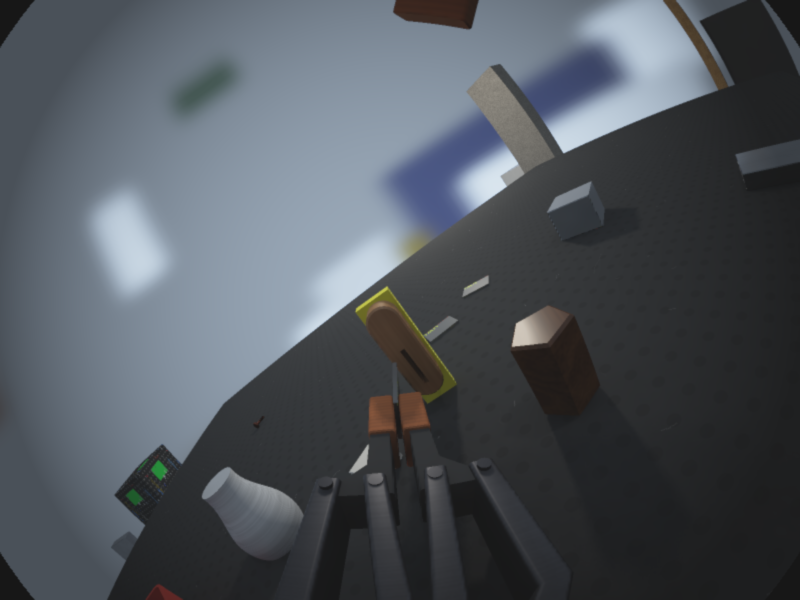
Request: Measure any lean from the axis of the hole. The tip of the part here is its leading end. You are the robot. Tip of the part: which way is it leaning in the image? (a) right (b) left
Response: a

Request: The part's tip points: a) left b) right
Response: b

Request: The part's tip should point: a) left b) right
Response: a

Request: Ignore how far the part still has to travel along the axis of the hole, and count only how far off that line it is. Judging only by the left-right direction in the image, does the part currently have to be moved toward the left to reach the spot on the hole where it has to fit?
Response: No

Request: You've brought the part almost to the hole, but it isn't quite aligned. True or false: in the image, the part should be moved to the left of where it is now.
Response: False

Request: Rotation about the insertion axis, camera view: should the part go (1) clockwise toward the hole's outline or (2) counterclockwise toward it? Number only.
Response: 2

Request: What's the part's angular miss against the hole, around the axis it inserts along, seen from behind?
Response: 30 degrees clockwise

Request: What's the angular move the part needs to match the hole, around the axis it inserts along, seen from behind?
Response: 30 degrees counterclockwise

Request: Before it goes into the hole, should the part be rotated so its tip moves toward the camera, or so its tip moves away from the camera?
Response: It should be rotated so its tip moves away from the camera.

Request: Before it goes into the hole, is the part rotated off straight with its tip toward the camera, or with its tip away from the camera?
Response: It's rotated with its tip toward the camera.

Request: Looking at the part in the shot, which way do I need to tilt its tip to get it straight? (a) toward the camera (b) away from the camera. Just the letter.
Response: b

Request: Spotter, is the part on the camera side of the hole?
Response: No

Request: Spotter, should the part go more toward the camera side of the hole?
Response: Yes
